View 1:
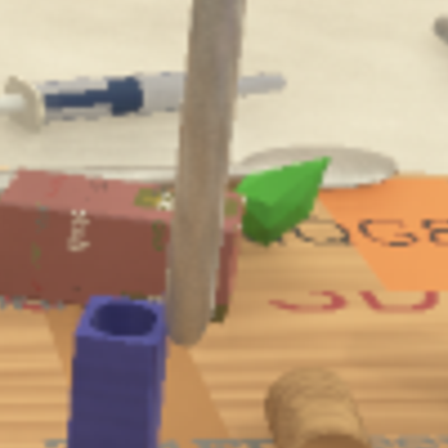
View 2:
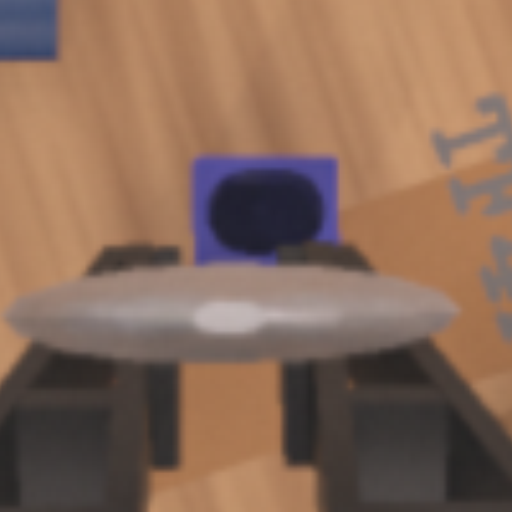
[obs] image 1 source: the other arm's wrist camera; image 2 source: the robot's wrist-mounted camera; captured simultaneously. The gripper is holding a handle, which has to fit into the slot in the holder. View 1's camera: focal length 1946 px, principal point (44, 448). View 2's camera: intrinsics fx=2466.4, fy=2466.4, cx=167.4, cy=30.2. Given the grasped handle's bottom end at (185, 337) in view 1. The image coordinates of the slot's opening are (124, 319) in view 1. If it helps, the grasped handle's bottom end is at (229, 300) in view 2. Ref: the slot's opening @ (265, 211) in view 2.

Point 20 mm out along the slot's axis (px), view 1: (134, 194)
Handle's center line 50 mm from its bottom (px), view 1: (219, 6)
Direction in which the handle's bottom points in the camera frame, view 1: [-0.06, 0.89, 0.45]
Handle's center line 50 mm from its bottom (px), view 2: (229, 303)
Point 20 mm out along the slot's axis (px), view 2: (268, 206)
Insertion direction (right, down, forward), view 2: [0.02, 0.10, 0.99]
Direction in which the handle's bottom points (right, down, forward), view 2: [0.02, 0.10, 0.99]
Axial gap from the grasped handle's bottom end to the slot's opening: 0.2 mm
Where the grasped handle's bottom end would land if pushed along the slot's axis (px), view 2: (229, 300)
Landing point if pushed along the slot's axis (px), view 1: (185, 338)

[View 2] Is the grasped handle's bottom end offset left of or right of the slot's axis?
Left

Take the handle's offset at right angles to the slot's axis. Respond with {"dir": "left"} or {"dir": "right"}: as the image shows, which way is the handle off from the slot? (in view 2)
{"dir": "left"}

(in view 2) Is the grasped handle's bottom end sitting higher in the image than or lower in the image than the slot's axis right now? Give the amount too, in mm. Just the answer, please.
Lower, 10.1 mm
